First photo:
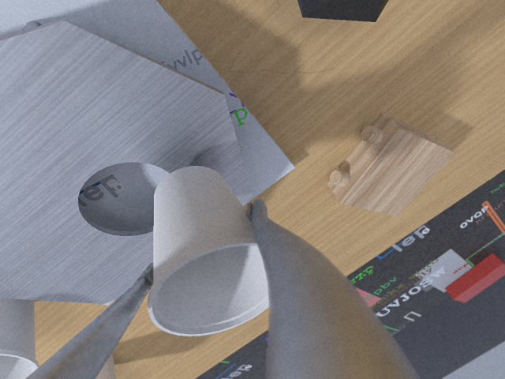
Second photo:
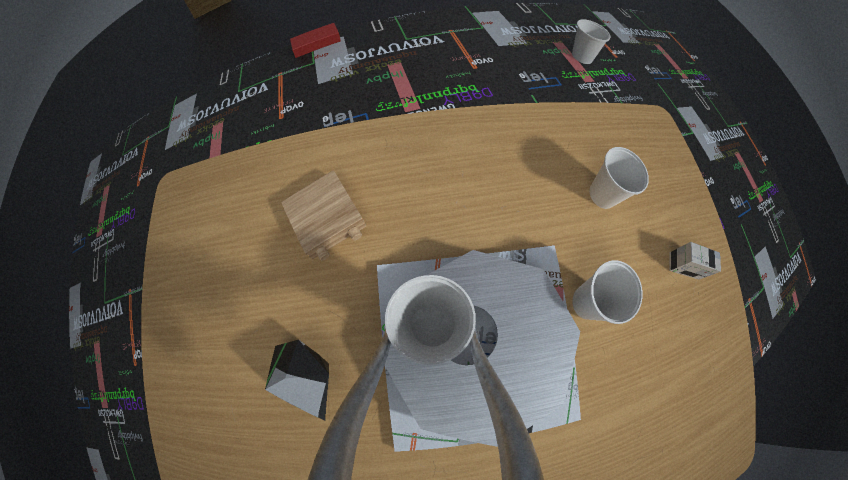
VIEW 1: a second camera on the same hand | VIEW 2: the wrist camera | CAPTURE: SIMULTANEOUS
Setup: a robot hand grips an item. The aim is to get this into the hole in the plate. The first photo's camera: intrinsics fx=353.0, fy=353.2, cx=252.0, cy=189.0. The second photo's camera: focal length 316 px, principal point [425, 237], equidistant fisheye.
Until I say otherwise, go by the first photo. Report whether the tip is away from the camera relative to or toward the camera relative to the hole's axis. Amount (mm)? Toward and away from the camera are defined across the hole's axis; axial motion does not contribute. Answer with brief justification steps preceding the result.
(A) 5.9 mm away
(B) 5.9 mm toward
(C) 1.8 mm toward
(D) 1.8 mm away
Tip at [191, 195], hole at [132, 202]
Gap along the axis ≈ 8.7 mm
Pushed straight in, it lands at [187, 181]
Its miss has a component of 11.4 px toward the camera
Scale that way ≈ 1.93 px/mm
Offset = 11.4 / 1.93 = 5.9 mm
Final answer: B
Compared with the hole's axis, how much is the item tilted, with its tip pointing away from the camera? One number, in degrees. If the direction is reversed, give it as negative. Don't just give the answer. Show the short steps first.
If it were straight, the item would be seen about 42° from end-on
It's seen about 42° from end-on
Its rear end leans 42 - 42 = 0°
Final answer: 0
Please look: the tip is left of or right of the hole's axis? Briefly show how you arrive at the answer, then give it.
Tip at [191, 195], hole at [132, 202]
Gap along the axis ≈ 8.7 mm
Pushed straight in, it lands at [187, 181]
Its miss has a component of 57.3 px right
Scale that way ≈ 2.63 px/mm
Offset = 57.3 / 2.63 = 21.8 mm
Final answer: Right
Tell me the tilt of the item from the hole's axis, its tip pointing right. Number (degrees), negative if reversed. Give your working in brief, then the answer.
Tip at [191, 195]
30 mm back along its center line: [210, 255]
If it were straight, that would be at [207, 257]
The difference has a component of 3.0 px right
At about 3.17 px/mm, that's 3.0 / 3.17 = 0.9 mm
Its rear end leans asin(0.9 / 30) = 2° that way, so its tip points left
Final answer: -2
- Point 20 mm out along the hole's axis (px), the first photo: [136, 239]
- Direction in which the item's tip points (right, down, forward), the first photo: [-0.33, -0.62, 0.71]
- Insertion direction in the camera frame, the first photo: [-0.30, -0.64, 0.71]
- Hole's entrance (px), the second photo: [467, 335]
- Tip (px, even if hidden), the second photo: [432, 325]
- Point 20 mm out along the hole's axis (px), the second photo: [471, 333]
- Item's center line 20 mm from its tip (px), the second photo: [431, 323]
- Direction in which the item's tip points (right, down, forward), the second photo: [0.05, 0.33, 0.94]
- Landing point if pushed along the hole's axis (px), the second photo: [432, 326]
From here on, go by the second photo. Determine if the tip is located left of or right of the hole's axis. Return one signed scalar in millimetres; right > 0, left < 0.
-21.8
